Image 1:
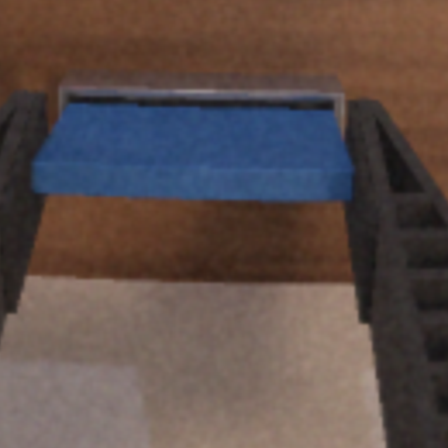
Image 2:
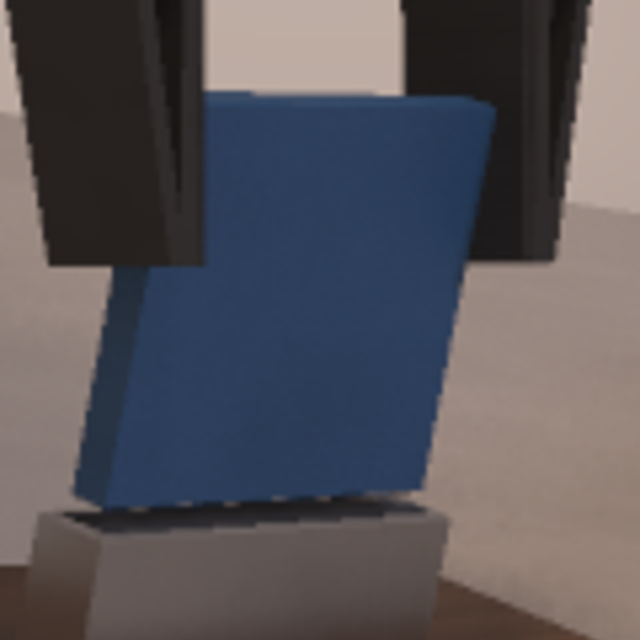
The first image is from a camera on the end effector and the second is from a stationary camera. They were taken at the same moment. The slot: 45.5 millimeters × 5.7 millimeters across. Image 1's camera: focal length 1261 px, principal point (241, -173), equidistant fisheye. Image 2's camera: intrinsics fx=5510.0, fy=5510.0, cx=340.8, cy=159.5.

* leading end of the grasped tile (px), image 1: (199, 120)
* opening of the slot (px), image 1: (200, 116)
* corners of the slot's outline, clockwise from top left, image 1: (67, 95), (334, 102), (333, 134), (66, 127)
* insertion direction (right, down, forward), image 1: [-0.01, 0.01, 1.00]
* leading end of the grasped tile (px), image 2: (251, 494)
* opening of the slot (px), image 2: (251, 512)
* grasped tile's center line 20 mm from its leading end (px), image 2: (289, 294)
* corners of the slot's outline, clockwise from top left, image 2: (62, 514), (388, 495), (429, 511), (103, 531)
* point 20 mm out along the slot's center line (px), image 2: (288, 314)
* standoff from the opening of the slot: 1.8 mm
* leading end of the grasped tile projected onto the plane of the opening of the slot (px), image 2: (248, 511)
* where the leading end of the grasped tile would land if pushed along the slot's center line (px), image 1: (200, 118)
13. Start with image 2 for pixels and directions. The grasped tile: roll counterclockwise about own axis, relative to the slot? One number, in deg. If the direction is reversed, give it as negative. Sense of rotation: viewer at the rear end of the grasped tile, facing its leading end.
0
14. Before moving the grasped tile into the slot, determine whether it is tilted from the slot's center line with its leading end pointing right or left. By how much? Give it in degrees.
0 degrees
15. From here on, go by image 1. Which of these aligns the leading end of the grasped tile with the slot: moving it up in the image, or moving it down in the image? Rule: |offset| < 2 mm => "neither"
neither
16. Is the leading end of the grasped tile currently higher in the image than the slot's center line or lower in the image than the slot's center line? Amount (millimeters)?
0.4 mm lower
